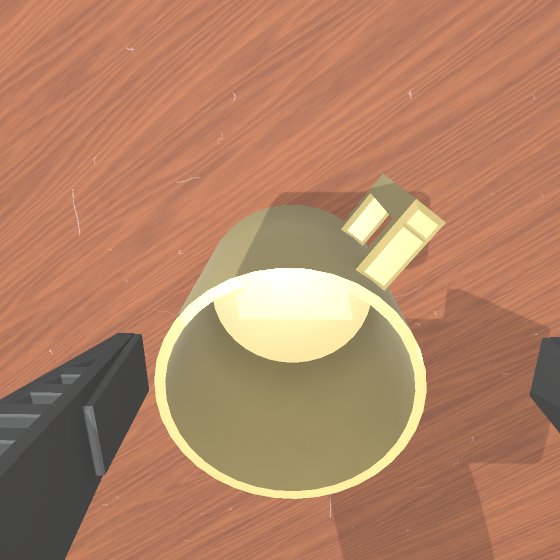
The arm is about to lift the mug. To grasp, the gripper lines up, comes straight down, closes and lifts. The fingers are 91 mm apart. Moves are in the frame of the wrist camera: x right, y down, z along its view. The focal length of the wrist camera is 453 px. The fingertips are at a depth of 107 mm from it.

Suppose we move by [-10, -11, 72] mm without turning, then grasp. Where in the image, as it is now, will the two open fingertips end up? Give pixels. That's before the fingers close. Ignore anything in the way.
[174, 301] and [405, 303]

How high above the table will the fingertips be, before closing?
47 mm

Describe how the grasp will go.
It's held firmly, and lifts cleanly.

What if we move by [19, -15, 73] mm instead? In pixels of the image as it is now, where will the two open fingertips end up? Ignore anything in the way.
[248, 290] and [479, 292]

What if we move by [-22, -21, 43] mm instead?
[118, 275] and [394, 276]
